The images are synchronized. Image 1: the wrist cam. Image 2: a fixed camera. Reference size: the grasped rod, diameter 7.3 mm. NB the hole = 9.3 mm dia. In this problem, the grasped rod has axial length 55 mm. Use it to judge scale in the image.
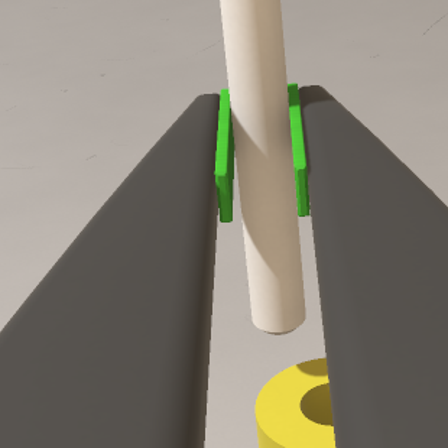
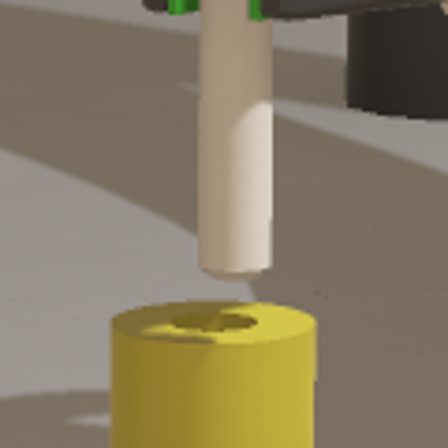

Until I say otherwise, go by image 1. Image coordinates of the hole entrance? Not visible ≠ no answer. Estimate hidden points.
[334, 403]
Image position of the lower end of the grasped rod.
[279, 324]
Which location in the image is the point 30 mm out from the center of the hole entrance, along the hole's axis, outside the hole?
[320, 199]
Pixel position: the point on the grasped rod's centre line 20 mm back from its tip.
[267, 193]
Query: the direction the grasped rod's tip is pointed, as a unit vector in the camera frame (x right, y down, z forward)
[0.09, 0.93, 0.36]
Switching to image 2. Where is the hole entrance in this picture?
[213, 321]
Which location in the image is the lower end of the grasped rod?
[234, 276]
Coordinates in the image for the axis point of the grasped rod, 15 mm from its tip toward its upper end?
[235, 129]
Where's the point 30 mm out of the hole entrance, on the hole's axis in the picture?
[215, 36]
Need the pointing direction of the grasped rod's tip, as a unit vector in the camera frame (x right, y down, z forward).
[-0.03, 0.99, 0.15]
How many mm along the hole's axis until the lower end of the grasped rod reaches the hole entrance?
7.0 mm
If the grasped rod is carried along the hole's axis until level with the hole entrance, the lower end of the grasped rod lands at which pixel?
[233, 344]
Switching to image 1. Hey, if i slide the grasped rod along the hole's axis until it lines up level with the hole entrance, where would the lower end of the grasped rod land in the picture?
[283, 368]
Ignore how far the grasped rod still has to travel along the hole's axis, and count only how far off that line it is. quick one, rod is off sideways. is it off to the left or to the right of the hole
to the left
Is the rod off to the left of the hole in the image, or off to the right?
It's off to the left.
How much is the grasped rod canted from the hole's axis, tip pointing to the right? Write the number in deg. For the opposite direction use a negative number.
0
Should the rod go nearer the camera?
Yes
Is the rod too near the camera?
No
